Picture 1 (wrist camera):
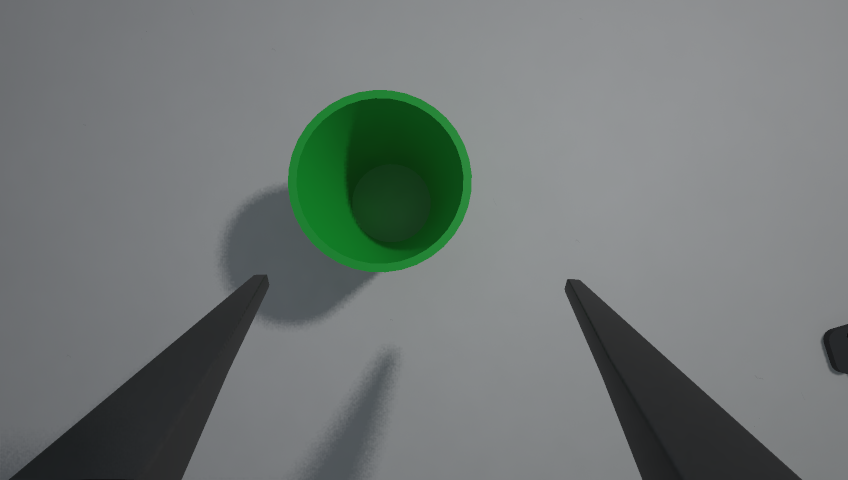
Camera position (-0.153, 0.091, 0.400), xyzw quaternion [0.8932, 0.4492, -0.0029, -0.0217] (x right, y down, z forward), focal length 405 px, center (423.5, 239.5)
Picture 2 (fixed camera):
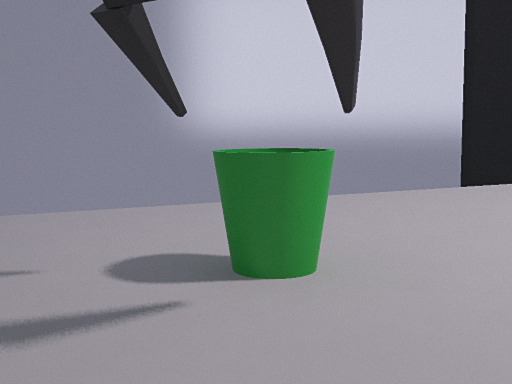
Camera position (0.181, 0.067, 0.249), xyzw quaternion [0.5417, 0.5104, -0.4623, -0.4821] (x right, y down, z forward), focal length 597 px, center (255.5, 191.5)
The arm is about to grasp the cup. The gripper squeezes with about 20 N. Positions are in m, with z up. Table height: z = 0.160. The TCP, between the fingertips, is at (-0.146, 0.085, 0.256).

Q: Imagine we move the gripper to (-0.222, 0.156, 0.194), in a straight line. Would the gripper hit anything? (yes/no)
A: yes

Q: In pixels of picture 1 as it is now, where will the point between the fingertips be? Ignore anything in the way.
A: (440, 75)

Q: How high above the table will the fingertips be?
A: 0.034 m
